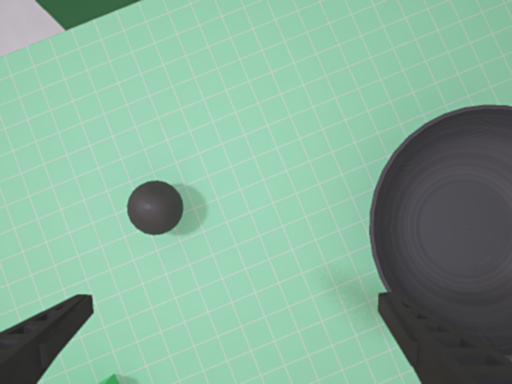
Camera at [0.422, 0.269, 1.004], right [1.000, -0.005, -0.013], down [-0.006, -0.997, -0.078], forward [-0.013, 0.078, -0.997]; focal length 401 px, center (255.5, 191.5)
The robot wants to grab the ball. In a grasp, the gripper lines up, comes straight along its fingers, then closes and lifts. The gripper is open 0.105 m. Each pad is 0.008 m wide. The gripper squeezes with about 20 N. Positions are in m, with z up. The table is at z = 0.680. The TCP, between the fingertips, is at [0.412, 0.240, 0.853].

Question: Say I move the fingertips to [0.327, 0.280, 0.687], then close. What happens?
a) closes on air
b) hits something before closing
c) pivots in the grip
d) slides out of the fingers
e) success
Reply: e
